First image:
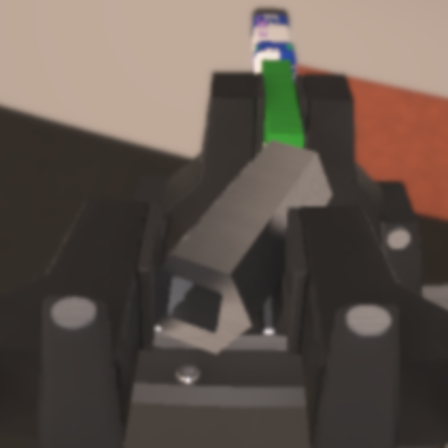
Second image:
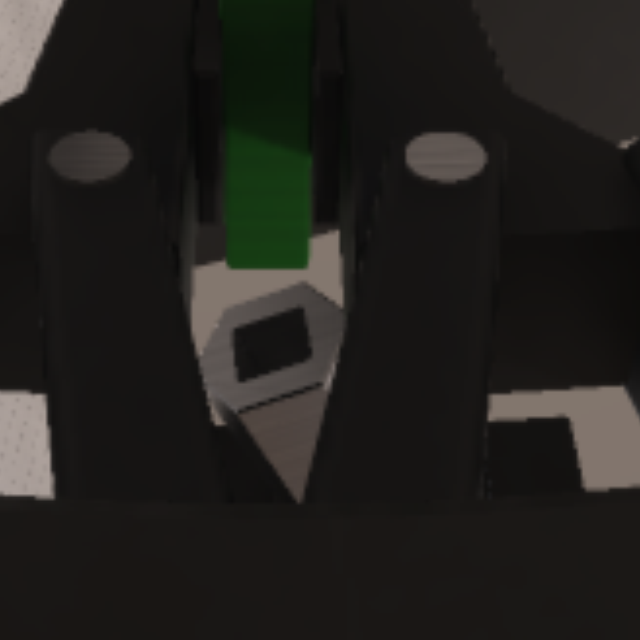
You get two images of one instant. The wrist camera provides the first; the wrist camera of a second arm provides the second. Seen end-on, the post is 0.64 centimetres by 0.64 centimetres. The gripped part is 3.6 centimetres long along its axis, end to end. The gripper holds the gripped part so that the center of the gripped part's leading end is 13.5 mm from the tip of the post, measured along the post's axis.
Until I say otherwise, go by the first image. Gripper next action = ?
Swing the gripped part's back end 21° right and 5° away from the camera, pivoting on its leading end. Turn it 6° counterclockwise, as seen from its back end. Move the gripped part 1.5 mm away from the camera. Then push it straight on.
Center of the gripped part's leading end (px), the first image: (288, 180)
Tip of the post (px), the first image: (284, 150)
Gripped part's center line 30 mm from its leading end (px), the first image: (214, 279)
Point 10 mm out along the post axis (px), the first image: (288, 178)
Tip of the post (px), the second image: (267, 241)
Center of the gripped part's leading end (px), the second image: (271, 344)
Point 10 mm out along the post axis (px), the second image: (267, 328)
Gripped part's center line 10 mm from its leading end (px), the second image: (312, 411)
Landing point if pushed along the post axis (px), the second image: (271, 229)
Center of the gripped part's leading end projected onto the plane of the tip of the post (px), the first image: (283, 142)
